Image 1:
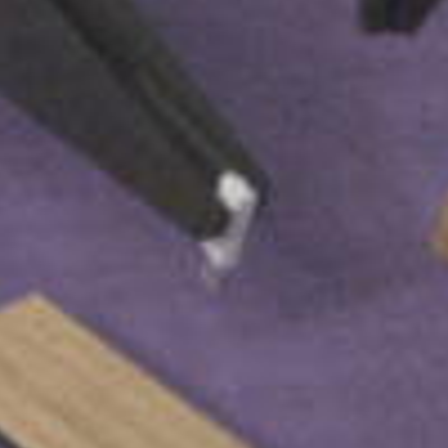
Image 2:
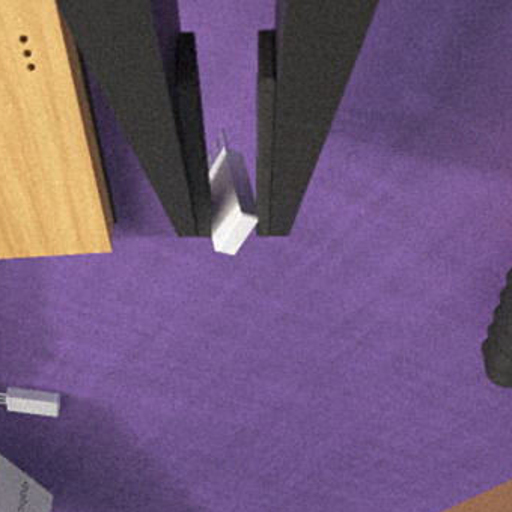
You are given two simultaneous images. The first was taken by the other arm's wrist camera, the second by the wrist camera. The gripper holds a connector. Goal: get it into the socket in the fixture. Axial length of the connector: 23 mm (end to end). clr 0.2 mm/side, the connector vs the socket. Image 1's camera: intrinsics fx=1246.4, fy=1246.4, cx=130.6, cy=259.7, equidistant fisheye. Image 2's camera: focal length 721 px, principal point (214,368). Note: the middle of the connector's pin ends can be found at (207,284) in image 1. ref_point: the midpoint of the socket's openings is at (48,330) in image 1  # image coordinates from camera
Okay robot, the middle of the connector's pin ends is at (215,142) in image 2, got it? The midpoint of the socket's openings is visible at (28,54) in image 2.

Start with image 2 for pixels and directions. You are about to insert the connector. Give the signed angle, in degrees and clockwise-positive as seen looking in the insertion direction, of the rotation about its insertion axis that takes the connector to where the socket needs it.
-29°

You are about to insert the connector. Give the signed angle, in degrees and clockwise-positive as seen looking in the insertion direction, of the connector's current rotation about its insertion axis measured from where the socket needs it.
+29°

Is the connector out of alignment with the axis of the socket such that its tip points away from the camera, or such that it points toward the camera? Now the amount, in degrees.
away, 1°

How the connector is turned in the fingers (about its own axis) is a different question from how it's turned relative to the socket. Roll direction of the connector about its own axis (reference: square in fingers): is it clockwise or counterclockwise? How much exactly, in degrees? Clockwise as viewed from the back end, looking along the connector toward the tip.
clockwise, 29°

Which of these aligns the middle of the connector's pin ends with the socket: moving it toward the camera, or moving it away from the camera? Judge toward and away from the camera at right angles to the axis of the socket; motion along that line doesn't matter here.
toward

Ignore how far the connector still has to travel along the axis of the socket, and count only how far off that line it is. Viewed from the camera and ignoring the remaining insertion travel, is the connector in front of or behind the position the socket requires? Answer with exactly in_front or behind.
behind
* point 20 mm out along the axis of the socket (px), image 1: (63,247)
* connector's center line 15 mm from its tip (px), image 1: (228,222)
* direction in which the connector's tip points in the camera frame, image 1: [-0.25, 0.84, 0.48]
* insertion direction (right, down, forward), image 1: [-0.18, 0.81, 0.55]
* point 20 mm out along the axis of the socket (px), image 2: (14,130)
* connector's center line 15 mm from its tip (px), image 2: (229,199)
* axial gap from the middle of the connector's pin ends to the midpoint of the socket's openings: 7.7 mm
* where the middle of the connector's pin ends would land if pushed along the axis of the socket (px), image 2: (213,114)
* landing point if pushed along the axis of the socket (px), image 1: (199,314)
